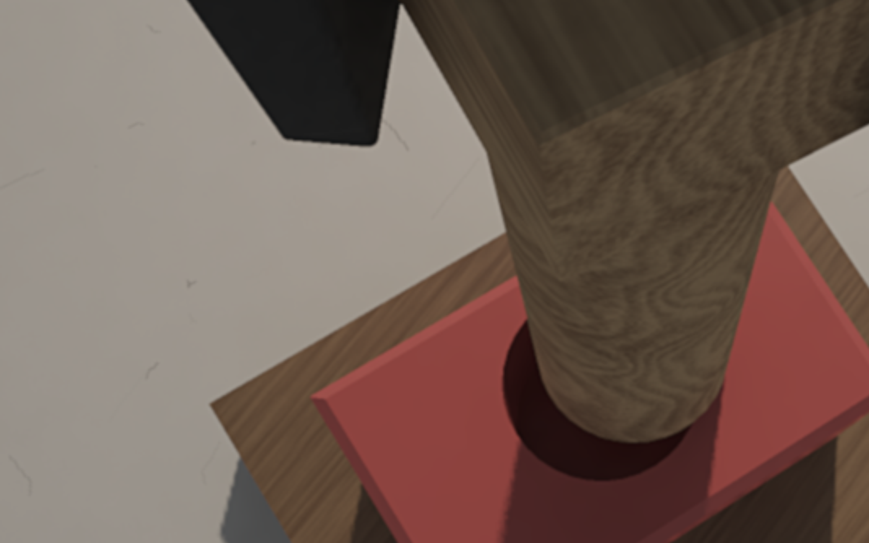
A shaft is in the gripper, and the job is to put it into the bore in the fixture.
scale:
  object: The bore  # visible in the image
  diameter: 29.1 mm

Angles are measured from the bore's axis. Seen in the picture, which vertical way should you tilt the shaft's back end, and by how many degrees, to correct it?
Down, 6°
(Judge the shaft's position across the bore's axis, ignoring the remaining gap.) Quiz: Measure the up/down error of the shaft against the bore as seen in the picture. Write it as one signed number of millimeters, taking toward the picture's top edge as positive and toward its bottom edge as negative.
+5 mm
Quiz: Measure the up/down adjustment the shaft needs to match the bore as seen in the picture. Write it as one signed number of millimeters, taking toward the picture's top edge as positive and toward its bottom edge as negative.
-5 mm
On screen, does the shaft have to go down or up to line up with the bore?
Down
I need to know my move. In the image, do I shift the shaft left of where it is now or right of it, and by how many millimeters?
Left of it, 5 mm
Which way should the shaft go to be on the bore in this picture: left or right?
left
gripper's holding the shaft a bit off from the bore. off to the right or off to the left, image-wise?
to the right
